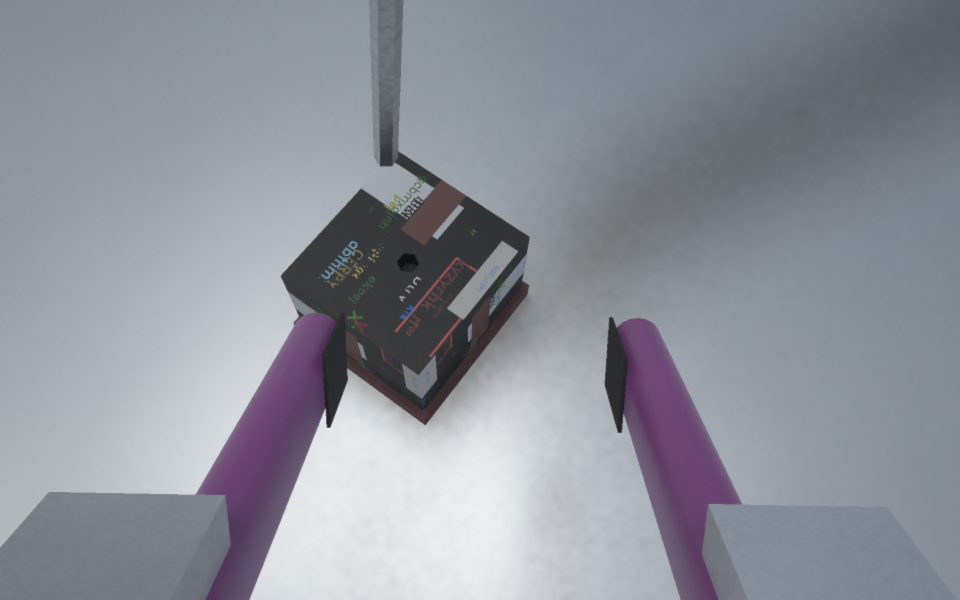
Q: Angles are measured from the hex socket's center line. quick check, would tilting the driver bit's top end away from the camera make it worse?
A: no
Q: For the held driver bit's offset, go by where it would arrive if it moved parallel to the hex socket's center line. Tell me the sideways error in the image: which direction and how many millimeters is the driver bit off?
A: Left, 1.7 mm
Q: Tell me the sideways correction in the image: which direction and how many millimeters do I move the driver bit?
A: Right, 1.7 mm
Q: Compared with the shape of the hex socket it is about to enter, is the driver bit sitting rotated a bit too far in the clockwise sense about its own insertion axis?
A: No
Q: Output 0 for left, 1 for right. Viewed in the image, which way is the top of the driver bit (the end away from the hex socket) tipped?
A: 1
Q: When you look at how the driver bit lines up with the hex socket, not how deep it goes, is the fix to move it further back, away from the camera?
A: No
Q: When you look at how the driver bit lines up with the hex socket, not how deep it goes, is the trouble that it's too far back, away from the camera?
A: Yes
